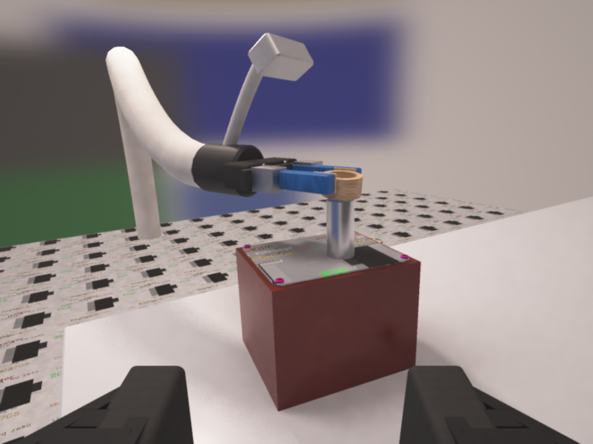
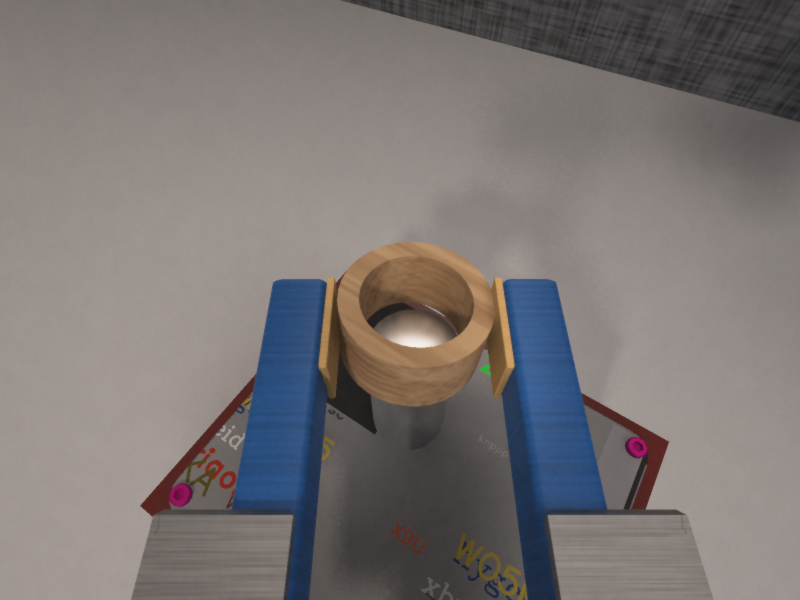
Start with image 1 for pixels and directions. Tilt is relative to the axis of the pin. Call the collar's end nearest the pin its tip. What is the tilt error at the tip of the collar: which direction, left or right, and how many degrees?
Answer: Left, 4°
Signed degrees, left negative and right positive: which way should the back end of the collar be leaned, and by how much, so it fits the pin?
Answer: -4°
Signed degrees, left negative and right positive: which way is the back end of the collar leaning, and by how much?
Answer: +4°
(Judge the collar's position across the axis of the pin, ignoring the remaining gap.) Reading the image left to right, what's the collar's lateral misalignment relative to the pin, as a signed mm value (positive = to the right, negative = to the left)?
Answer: +0.7 mm
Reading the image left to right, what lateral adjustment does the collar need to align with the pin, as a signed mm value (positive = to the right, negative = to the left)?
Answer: -0.7 mm
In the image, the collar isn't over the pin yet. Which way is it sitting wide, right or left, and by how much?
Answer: Right, 0.7 mm
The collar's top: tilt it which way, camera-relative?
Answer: Away from the camera.
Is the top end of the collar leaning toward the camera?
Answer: Yes
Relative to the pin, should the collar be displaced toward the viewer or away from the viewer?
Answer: Toward the viewer
